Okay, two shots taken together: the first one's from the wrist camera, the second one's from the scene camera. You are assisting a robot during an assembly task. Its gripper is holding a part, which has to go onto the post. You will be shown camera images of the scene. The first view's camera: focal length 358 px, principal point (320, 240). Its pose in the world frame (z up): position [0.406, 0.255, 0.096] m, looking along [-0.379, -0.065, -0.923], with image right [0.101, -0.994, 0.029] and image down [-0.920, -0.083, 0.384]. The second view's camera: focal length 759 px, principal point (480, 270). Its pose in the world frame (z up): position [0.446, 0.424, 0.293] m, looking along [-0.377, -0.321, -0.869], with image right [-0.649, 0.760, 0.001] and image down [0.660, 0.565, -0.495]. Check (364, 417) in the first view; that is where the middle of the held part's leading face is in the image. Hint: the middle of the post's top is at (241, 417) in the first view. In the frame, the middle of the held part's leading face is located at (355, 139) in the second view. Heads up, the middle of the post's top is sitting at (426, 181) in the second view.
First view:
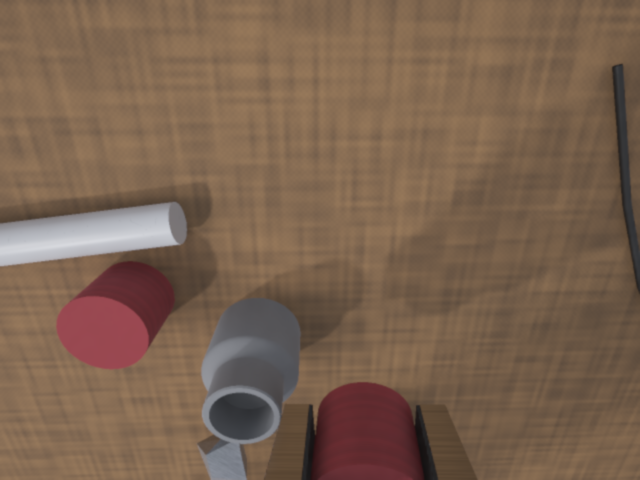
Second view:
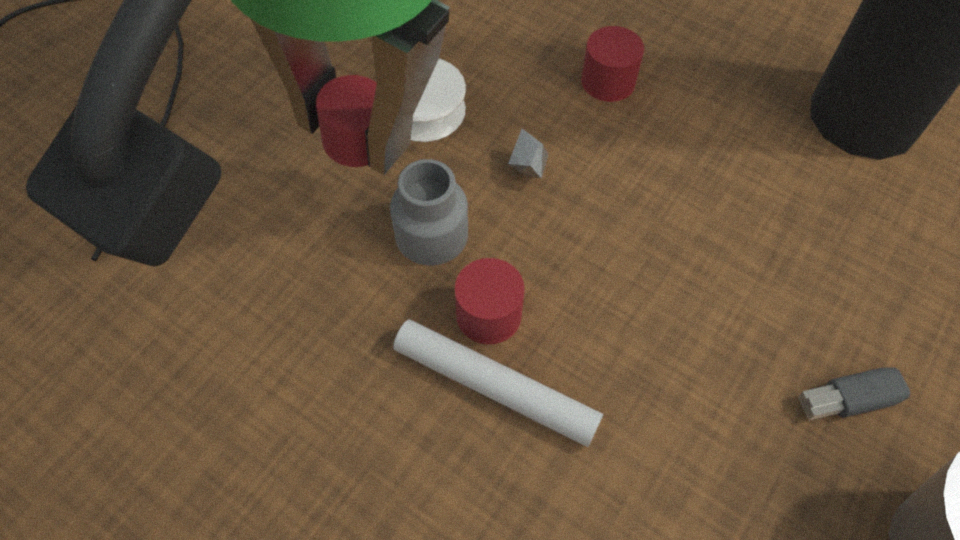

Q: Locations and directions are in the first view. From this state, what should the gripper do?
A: Swing the part's tail end 6° to the right, pivoting on its leading end. Shift the part 41.6 mm to the left and 1.9 mm away from the viewer. Then slide it straight on.
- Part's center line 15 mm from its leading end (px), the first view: (365, 459)
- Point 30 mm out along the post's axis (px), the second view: (422, 140)
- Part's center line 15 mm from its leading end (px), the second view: (354, 120)
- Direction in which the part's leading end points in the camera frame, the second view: [-0.10, 0.44, 0.89]
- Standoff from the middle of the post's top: 1.9 mm
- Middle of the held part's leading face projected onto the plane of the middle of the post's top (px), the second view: (356, 142)
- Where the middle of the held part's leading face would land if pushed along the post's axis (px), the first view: (363, 412)
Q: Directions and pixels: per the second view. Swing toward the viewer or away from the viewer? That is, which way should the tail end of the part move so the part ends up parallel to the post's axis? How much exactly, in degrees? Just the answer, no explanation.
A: 5° away
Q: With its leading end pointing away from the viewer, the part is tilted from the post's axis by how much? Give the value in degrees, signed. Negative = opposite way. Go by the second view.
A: 5
